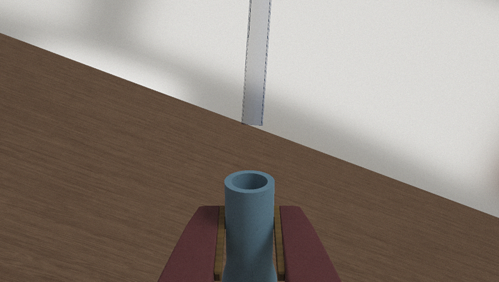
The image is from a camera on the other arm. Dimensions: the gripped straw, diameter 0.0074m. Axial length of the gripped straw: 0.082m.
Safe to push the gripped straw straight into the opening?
No. Tilt the gripped straw's tail end 4° left and 17° to the near side, pivoting on its tip. Move the gripped straw 9.9 mm to the near side. Then push it straight in.

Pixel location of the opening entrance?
(249, 181)

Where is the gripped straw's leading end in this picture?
(252, 124)

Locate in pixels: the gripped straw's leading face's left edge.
(241, 124)

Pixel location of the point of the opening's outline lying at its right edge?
(267, 181)

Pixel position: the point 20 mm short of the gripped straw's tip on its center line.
(256, 66)

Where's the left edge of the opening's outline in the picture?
(231, 181)

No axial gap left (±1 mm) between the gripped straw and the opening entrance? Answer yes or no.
no

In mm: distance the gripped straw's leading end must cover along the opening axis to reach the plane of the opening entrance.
16.5 mm

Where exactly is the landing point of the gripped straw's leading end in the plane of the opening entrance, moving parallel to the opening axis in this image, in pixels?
(251, 168)

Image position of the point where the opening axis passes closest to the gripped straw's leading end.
(249, 134)

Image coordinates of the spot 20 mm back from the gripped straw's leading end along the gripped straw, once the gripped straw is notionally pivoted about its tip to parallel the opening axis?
(252, 66)
